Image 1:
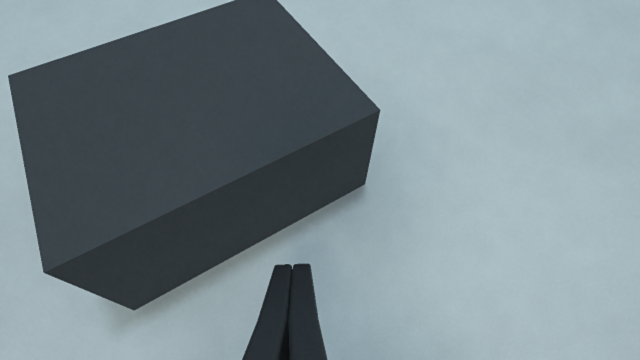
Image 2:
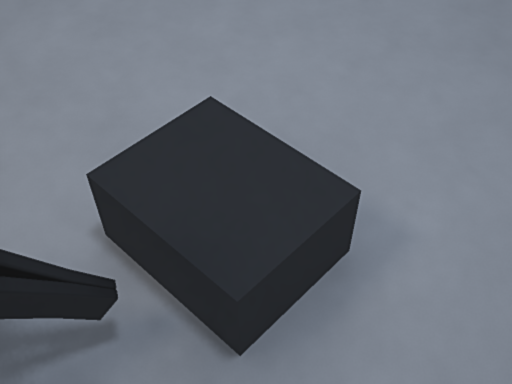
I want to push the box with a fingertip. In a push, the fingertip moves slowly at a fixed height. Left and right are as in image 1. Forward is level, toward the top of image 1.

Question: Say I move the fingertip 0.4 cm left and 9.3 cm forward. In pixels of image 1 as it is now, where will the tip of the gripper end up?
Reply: (293, 88)

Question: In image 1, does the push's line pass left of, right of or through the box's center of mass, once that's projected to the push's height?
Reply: Right of it

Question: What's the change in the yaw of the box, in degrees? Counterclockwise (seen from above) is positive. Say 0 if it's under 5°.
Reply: 38
